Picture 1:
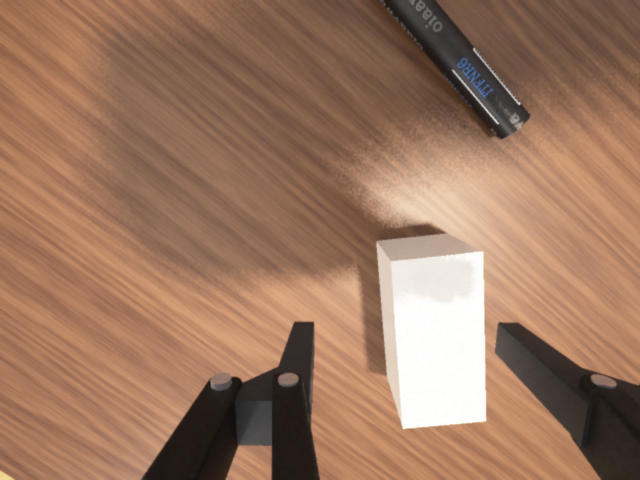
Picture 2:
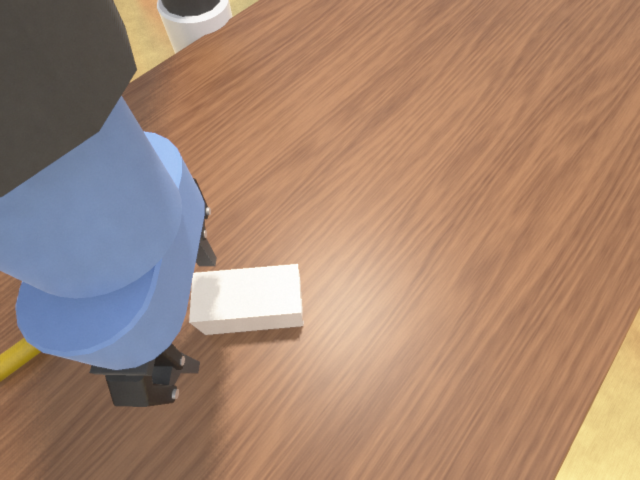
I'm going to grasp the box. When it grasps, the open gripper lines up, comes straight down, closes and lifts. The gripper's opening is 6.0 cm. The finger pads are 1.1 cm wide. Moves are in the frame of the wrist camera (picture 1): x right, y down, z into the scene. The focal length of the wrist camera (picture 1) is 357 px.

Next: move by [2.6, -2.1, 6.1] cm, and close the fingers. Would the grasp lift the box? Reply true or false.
true

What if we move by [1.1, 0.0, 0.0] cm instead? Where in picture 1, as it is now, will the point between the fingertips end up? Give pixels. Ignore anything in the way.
[439, 337]

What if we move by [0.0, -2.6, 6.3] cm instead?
[375, 253]
